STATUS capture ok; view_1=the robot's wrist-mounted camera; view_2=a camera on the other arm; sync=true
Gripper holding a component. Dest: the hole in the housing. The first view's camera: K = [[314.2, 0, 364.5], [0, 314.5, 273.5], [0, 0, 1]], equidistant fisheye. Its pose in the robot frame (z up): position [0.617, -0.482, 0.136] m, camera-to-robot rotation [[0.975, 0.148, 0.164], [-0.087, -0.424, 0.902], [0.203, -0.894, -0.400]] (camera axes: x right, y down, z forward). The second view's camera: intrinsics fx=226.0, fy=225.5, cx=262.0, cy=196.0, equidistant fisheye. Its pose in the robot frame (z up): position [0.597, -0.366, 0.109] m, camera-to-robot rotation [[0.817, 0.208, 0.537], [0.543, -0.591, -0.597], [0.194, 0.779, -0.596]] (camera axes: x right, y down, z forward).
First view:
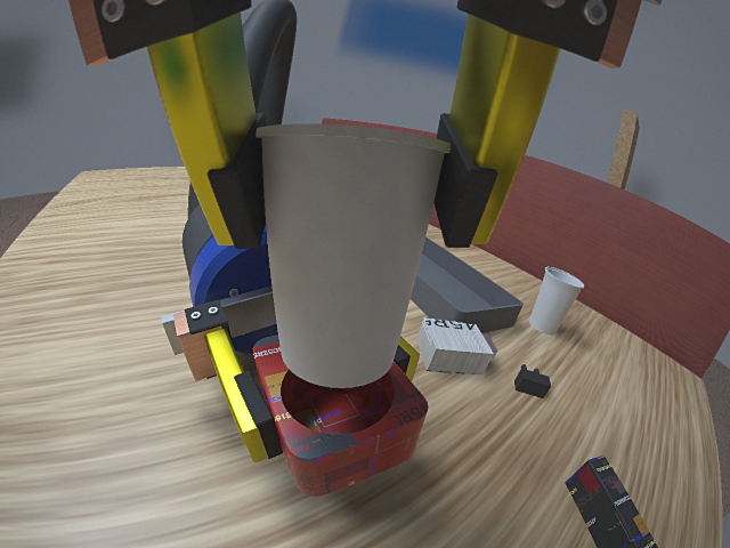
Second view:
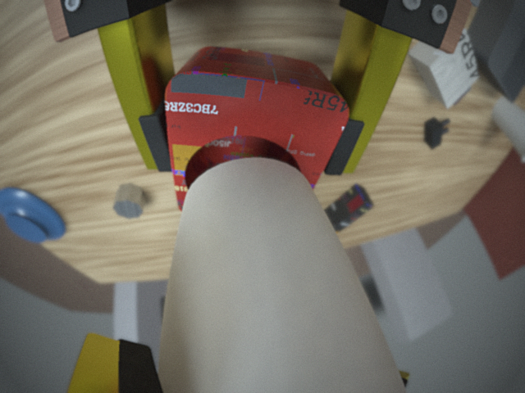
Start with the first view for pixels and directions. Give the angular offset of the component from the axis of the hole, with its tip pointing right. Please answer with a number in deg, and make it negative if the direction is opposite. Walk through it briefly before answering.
Tip at x=337, y=350
50 mm back along its center line: x=349, y=183
If it were straight, that would be at x=339, y=186
The difference has a component of 10.1 px right
At about 4.12 px/mm, that's 10.1 / 4.12 = 2.5 mm
Its tail end leans asin(2.5 / 50) = 3° that way, so its tip points left
So: -3
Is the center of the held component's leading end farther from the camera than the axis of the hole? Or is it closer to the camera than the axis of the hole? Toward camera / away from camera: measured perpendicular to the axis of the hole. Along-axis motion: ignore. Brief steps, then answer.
The first view: tip at x=337, y=350, hole at x=337, y=387
The second view: tip at x=249, y=210, hole at x=242, y=184
Let g be the gap along the axis, d the offset away from the first view's camera, and s the offset to the right in the first view
s ≈ 0.2 mm
In the first view it looks 11.4 mm out along the axis: 0.66 g + 0.75 d = 11.4
In the second view it looks 7.0 mm out along the axis: 0.73 g - 0.6 d + 0.33 s = 7.0
Solving: g = 12.8 mm, d = 4.0 mm
So: Farther
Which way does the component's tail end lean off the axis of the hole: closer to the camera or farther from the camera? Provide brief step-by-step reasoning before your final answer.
Tip at x=337, y=350
50 mm back along its center line: x=349, y=183
If it were straight, that would be at x=339, y=186
The difference has a component of 4.9 px farther from the camera
At about 0.83 px/mm, that's 4.9 / 0.83 = 5.9 mm
Its tail end leans asin(5.9 / 50) = 7° that way, so its tip points closer to the camera
So: Farther
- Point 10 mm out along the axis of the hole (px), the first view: x=337, y=365
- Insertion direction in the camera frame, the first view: [-0.05, 0.88, 0.47]
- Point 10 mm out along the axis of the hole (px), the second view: x=241, y=209
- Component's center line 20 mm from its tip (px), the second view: x=259, y=279
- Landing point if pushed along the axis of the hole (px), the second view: x=249, y=176
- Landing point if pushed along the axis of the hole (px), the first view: x=337, y=378
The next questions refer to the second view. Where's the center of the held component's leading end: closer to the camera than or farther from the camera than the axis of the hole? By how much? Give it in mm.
3.3 mm closer
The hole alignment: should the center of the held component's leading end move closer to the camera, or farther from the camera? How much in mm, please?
3.3 mm farther
